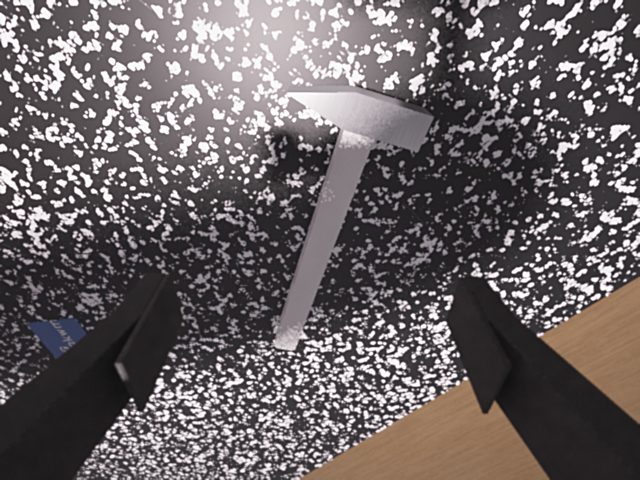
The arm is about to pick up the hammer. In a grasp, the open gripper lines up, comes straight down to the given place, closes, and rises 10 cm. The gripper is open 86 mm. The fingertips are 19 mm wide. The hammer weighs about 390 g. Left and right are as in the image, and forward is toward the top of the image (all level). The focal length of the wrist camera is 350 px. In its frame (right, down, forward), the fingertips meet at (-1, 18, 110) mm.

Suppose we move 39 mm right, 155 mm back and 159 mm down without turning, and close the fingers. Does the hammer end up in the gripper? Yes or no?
No

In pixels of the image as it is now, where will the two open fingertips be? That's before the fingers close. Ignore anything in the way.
(313, 301) and (404, 302)
